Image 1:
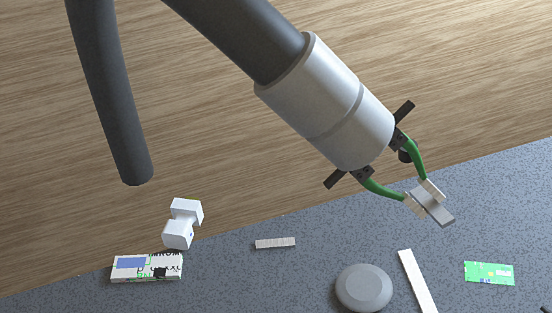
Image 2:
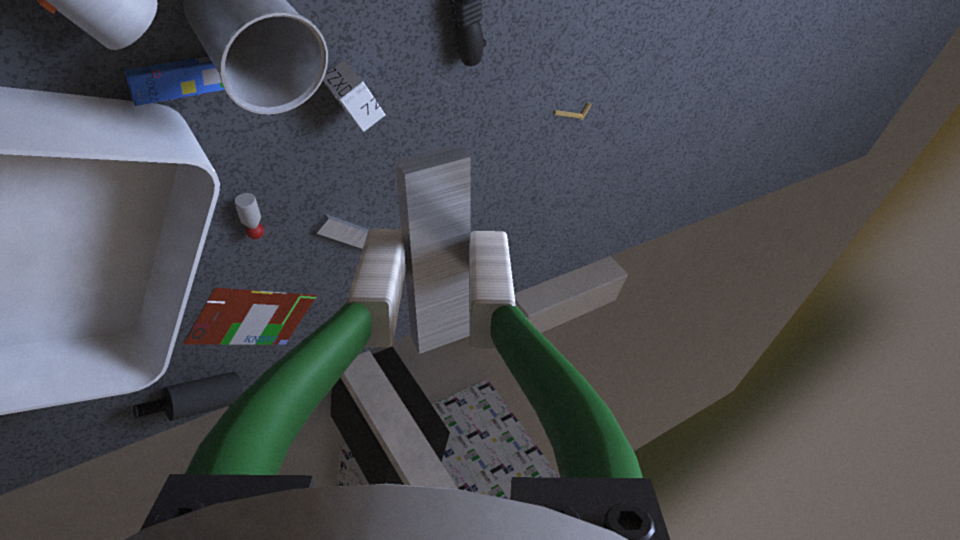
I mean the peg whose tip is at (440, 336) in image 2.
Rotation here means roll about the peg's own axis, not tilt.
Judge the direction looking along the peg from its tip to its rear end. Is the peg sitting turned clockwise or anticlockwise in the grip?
clockwise
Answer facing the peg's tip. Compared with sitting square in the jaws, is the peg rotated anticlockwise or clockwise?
clockwise
